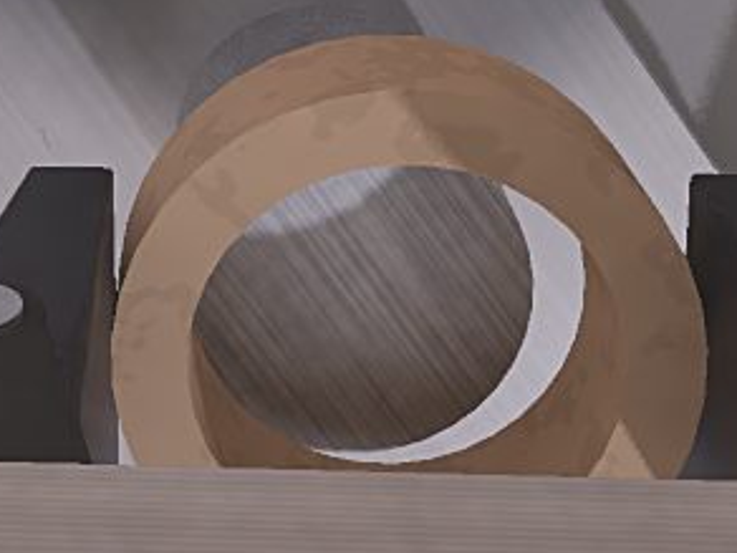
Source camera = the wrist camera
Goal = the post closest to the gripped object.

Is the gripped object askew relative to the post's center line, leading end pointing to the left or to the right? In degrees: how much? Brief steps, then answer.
Leading end at [384, 286]
10 mm back along its center line: [403, 365]
If it were straight, that would be at [403, 365]
The difference has a component of 0.4 px to the right
At about 16.71 px/mm, that's 0.4 / 16.71 = 0.0 mm
Its rear end leans asin(0.0 / 10) = 0° that way
Answer: 0 degrees
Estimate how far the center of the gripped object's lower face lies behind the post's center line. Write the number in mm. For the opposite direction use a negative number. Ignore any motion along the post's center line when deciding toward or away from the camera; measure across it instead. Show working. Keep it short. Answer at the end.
Leading end at [384, 286], post at [349, 290]
Gap along the axis ≈ 3.0 mm
Pushed straight on, it lands at [379, 266]
Its miss has a component of 18.8 px toward the viewer
Scale that way ≈ 13.51 px/mm
Offset = 18.8 / 13.51 = 1.4 mm
Answer: -1.4
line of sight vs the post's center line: 28 degrees
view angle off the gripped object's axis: 28 degrees
